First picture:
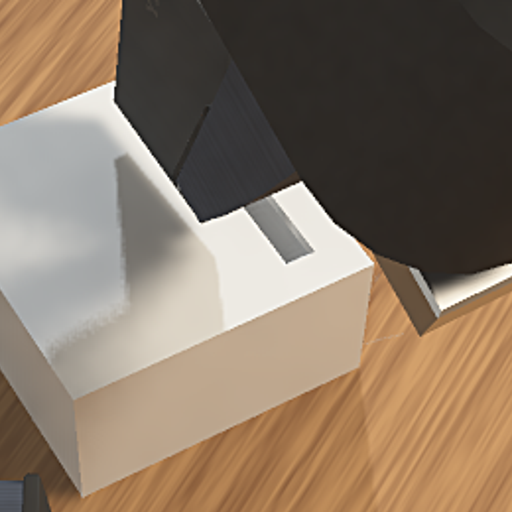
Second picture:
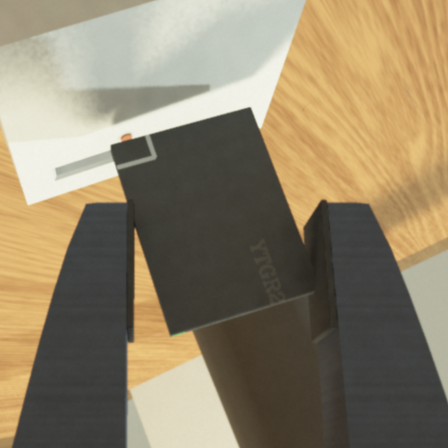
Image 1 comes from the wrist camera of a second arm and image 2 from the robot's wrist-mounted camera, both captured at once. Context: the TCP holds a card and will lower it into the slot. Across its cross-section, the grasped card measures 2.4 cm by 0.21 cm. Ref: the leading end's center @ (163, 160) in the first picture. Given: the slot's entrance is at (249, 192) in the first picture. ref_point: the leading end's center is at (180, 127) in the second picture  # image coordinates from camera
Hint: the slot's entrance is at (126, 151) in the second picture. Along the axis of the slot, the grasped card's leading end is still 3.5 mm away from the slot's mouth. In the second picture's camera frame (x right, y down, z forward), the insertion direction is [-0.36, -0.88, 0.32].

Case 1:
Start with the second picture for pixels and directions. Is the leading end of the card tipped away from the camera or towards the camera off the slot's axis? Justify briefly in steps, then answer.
Leading end at (180, 127)
30 mm back along its center line: (241, 301)
If it were straight, that would be at (255, 293)
The difference has a component of 2.7 px away from the camera
At about 1.36 px/mm, that's 2.7 / 1.36 = 2.0 mm
Its back end leans asin(2.0 / 30) = 4° that way, so its leading end points towards the camera
So: Towards

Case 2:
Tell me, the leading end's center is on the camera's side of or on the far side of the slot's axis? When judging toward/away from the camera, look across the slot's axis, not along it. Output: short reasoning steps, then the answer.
The second picture: leading end at (180, 127), slot at (126, 151)
The first picture: leading end at (163, 160), slot at (249, 192)
Let g be the gap along the axis, d the offset away from the second picture's camera, and s the offset to the right in the second picture
s ≈ 10.0 mm
In the second picture it looks -0.1 mm out along the axis: 0.9 g + 0.44 d - 0.02 s = -0.1
In the first picture it looks -12.0 mm across the axis (right is positive): 0.7 d - 0.72 s = -12.0
Solving: g = 3.5 mm, d = -6.9 mm
So: Camera's side

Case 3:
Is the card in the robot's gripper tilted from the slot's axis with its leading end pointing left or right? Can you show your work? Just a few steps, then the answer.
Leading end at (180, 127)
30 mm back along its center line: (241, 301)
If it were straight, that would be at (255, 293)
The difference has a component of 15.0 px left
At about 6.68 px/mm, that's 15.0 / 6.68 = 2.2 mm
Its back end leans asin(2.2 / 30) = 4° that way, so its leading end points right
So: Right

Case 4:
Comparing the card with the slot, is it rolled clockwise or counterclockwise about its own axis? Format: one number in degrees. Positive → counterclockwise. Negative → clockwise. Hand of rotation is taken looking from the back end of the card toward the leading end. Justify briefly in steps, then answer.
Across its leading end, its midline runs from (109, 146) to (249, 108)
Matched to the slot, that would run from (109, 146) to (249, 109)
So it's rolled about 1° counterclockwise
So: 1
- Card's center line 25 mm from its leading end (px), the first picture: (181, 20)
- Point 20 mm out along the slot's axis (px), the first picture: (254, 85)
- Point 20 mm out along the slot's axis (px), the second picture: (168, 252)
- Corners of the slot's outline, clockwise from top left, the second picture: (55, 169), (194, 124), (192, 134), (57, 178)
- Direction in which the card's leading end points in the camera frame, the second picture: [-0.30, -0.92, 0.25]
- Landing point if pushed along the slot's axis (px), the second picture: (172, 110)
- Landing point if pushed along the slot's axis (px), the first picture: (163, 177)
